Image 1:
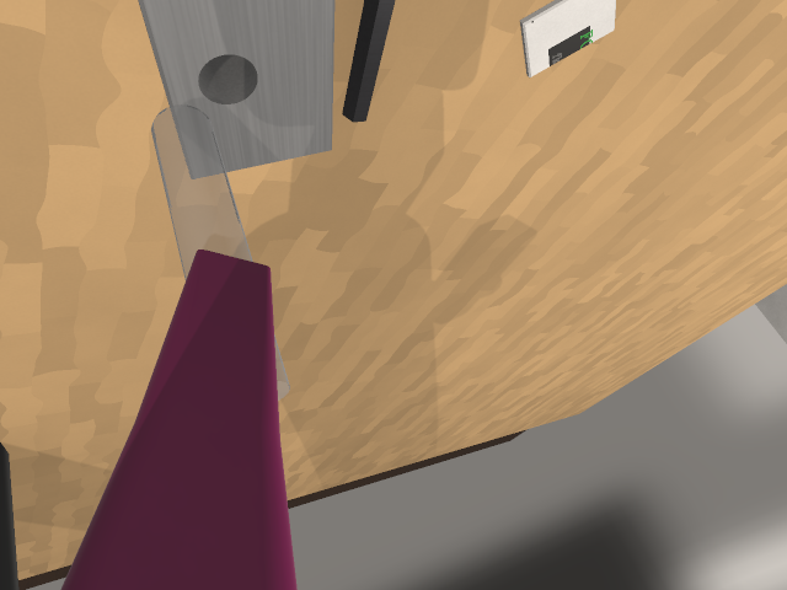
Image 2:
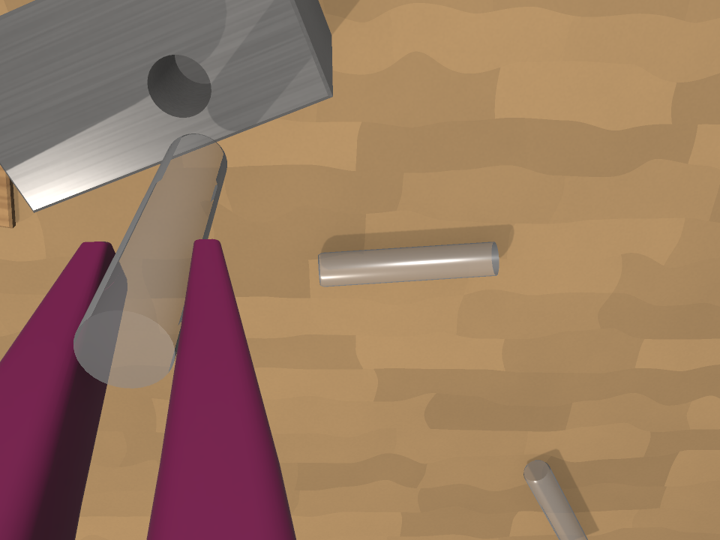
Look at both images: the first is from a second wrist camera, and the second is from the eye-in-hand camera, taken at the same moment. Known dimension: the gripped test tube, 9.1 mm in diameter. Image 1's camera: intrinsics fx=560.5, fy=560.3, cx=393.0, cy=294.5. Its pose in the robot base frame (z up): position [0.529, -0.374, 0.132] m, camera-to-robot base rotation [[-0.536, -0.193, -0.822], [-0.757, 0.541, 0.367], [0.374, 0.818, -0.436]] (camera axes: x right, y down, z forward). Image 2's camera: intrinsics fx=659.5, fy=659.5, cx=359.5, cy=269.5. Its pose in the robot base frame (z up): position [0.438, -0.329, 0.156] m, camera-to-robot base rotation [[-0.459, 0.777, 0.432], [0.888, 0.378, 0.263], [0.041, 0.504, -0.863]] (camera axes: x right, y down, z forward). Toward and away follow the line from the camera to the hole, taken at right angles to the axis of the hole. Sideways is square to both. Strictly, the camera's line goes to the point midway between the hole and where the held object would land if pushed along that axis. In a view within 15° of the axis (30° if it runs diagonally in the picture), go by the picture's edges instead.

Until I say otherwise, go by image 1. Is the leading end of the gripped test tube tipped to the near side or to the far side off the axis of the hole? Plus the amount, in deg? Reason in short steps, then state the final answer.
Leading end at (181, 125)
20 mm back along its center line: (207, 224)
If it were straight, that would be at (211, 222)
The difference has a component of 1.3 px to the far side
At about 4.55 px/mm, that's 1.3 / 4.55 = 0.3 mm
Its tail end leans asin(0.3 / 20) = 1° that way, so its leading end points to the near side
=> near side, 1°

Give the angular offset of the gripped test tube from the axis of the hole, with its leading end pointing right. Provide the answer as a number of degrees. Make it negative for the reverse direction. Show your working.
Leading end at (181, 125)
20 mm back along its center line: (207, 224)
If it were straight, that would be at (211, 222)
The difference has a component of 4.1 px left
At about 7.29 px/mm, that's 4.1 / 7.29 = 0.6 mm
Its tail end leans asin(0.6 / 20) = 2° that way, so its leading end points right
=> 2

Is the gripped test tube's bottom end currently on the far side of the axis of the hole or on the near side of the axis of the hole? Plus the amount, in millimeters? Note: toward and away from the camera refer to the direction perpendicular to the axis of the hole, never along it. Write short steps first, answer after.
Image 1: leading end at (181, 125), hole at (228, 80)
Image 2: leading end at (197, 159), hole at (179, 87)
Let g be the gap along the axis, d the offset away from image 1's camera, and s the offset to the right in image 1
s ≈ -9.4 mm
In image 1 it looks 4.2 mm out along the axis: 0.63 g + 0.77 d + 0.05 s = 4.2
In image 2 it looks 7.1 mm out along the axis: 0.33 g - 0.87 d - 0.37 s = 7.1
Solving: g = 8.5 mm, d = -0.9 mm
=> near side, 0.9 mm
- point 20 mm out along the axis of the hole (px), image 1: (260, 165)
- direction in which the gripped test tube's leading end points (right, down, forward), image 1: [-0.35, -0.83, 0.43]
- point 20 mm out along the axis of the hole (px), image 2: (149, 127)
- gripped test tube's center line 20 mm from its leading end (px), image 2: (175, 218)
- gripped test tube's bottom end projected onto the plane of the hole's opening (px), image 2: (206, 141)
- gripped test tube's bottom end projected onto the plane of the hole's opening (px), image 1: (170, 89)

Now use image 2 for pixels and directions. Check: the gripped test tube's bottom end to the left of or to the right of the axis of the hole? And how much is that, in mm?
right, 7.8 mm

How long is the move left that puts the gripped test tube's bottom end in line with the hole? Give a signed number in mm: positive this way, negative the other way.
7.8
